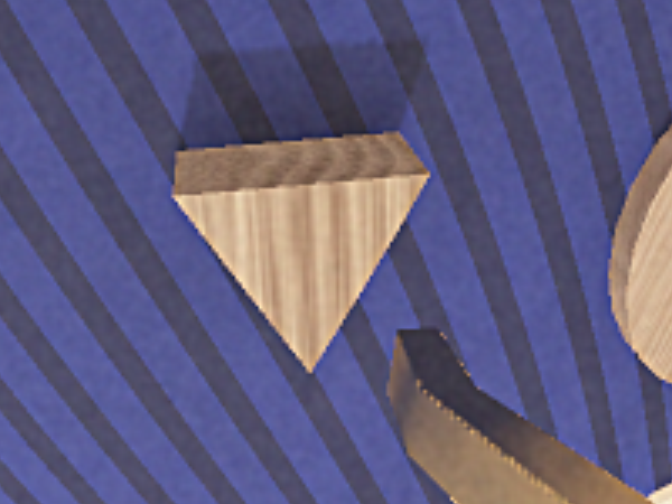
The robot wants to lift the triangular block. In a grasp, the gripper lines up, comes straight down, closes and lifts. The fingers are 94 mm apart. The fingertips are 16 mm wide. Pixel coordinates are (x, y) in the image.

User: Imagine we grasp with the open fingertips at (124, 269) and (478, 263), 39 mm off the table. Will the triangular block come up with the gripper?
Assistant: No.
